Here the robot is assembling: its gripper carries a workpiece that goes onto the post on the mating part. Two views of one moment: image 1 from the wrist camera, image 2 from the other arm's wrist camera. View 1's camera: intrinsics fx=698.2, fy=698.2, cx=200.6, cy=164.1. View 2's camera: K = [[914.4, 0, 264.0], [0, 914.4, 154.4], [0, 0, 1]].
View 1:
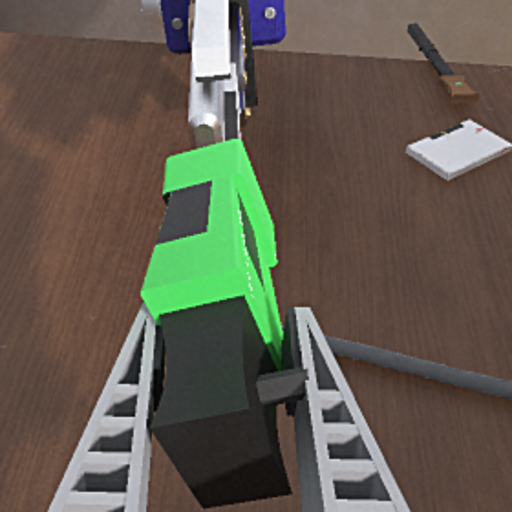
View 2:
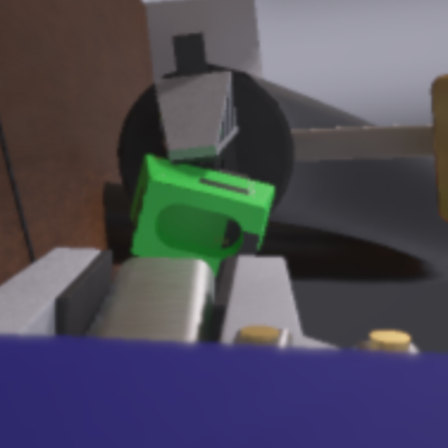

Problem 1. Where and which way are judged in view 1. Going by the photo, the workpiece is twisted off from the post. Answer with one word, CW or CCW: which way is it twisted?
CCW
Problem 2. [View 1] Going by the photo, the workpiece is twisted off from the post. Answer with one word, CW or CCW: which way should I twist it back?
CW
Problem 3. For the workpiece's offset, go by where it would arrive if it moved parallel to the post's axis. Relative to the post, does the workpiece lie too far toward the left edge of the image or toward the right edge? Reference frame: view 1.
It lies too far toward the right edge.
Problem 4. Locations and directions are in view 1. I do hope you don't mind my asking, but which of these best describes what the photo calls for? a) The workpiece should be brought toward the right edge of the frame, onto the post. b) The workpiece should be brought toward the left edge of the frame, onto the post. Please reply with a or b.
b
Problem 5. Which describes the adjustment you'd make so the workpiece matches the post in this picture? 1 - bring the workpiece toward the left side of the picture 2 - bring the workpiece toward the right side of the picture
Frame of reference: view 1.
1
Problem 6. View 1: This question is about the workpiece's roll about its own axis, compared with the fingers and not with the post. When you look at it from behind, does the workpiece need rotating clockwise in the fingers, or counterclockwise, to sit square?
clockwise
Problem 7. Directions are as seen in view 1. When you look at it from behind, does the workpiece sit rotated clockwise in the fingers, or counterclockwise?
counterclockwise
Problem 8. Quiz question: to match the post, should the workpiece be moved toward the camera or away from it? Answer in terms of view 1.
Away from it
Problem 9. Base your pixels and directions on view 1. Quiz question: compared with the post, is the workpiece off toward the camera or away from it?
Toward it
